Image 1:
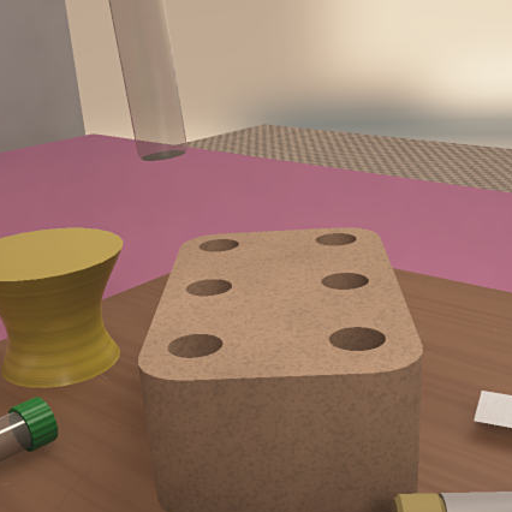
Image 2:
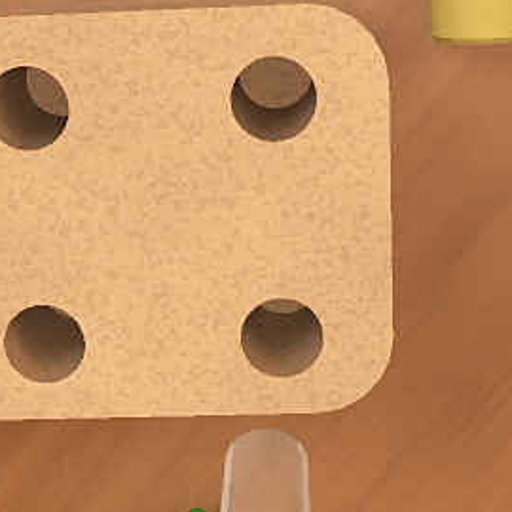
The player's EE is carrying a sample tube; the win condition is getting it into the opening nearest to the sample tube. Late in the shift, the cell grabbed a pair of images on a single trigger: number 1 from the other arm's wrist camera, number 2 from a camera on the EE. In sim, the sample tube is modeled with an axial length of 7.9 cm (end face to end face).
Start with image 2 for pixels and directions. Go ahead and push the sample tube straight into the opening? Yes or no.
No. Tilt the sample tube's tail end 4° closer to the camera, pivoting on its tip. Shift the sample tube 1.7 mm right and 2.8 mm closer to the camera. Then push it straight in.
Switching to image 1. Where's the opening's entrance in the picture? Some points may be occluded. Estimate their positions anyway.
(195, 345)
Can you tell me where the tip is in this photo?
(163, 155)
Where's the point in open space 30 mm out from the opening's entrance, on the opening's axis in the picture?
(181, 218)
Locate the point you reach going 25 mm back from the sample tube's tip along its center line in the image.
(140, 26)
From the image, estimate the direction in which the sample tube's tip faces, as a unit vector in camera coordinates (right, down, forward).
[0.13, 0.90, 0.42]
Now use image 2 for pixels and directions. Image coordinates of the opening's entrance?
(281, 338)
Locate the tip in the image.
(266, 462)
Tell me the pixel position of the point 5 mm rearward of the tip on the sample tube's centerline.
(266, 480)
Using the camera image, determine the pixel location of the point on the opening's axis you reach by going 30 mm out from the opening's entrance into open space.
(281, 405)
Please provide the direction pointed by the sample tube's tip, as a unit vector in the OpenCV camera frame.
[0.06, -0.29, 0.95]
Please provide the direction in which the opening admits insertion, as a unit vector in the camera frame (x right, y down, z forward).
[0.06, -0.23, 0.97]
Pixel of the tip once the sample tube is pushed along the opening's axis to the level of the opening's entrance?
(270, 355)
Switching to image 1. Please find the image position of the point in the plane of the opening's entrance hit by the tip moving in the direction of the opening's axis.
(184, 342)
